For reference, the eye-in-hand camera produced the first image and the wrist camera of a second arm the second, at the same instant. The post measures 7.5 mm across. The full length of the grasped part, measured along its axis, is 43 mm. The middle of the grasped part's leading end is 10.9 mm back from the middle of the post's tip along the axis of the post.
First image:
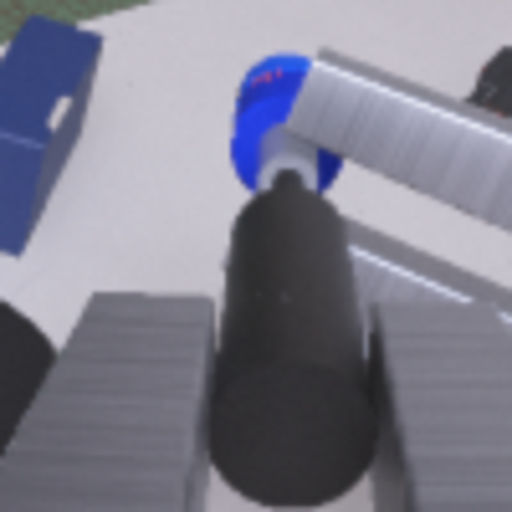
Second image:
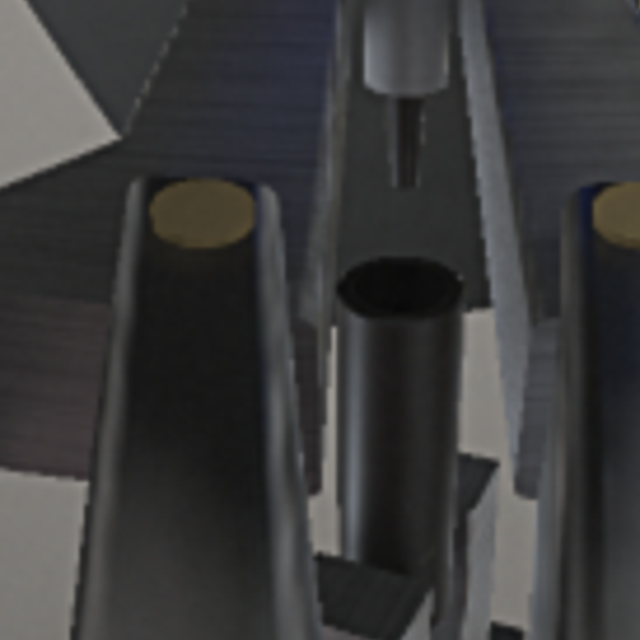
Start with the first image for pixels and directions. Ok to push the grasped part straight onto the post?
Yes. It's lined up and straight, so push it straight on.
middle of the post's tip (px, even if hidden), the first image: (288, 208)
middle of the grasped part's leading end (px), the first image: (289, 241)
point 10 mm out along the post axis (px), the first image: (289, 238)
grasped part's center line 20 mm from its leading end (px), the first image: (290, 315)
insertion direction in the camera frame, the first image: [-0.02, -0.13, 0.99]
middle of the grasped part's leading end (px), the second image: (401, 287)
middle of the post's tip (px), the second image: (403, 182)
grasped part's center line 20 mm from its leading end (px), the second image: (397, 451)
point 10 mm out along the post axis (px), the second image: (401, 278)
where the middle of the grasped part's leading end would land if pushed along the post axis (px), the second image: (403, 182)
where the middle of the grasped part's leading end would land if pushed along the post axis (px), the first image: (288, 208)
